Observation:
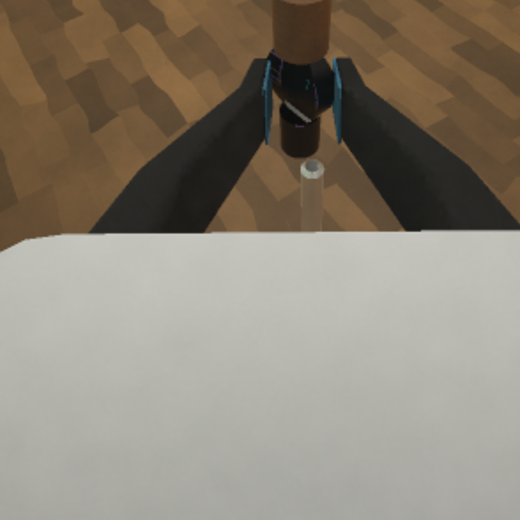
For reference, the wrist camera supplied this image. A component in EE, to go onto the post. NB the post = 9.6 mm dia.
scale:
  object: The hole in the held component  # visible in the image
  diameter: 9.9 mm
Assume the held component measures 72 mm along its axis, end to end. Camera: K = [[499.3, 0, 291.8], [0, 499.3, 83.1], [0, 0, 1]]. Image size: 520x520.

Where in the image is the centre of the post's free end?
(312, 166)
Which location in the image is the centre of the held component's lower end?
(299, 143)
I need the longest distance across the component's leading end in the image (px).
39 px
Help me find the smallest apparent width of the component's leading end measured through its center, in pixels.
30 px
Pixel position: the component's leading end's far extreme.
(300, 128)
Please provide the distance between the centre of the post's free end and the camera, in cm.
20.2 cm
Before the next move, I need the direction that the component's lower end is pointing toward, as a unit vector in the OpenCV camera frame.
[0.00, 0.72, 0.69]
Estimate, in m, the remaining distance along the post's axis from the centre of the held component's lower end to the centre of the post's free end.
0.0091 m
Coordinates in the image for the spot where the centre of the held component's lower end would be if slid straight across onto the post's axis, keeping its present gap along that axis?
(312, 152)
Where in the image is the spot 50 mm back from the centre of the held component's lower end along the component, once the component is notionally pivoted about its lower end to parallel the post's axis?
(297, 49)
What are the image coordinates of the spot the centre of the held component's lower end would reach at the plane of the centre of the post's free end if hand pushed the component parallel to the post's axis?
(300, 156)
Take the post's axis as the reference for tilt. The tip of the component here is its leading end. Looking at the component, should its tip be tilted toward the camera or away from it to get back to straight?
away
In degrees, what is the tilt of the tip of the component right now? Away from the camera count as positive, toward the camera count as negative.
-3°
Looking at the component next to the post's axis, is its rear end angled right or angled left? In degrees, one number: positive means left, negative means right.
-1
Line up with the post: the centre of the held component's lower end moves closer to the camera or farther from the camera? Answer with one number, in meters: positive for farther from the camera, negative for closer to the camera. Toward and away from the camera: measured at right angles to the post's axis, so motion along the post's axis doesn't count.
-0.0044
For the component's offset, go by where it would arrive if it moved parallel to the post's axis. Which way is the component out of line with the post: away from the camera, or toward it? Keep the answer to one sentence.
It is out of line away from the camera.
